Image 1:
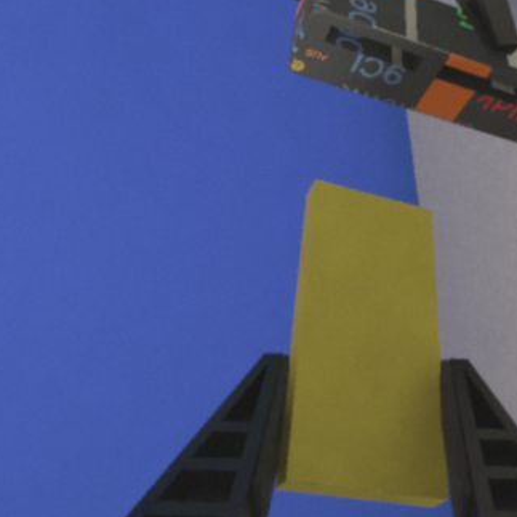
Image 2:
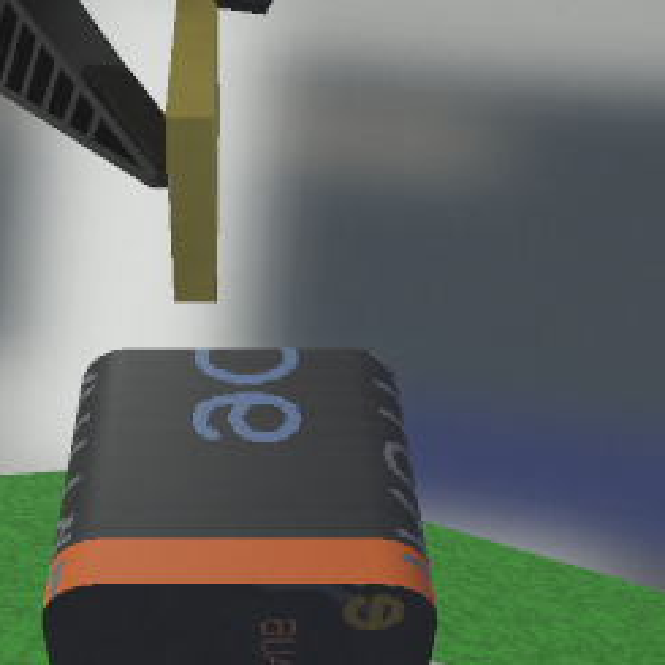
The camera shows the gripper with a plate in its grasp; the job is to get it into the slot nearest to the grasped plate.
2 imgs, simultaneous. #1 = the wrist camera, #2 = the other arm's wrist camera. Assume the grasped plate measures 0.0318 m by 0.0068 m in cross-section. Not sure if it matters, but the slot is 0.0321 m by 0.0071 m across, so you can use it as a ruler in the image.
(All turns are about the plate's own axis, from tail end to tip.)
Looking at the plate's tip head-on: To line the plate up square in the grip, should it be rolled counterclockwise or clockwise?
clockwise
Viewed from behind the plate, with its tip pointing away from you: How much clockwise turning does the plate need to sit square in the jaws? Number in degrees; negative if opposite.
-21
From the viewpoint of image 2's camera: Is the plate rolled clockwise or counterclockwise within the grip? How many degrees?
counterclockwise, 21 deg
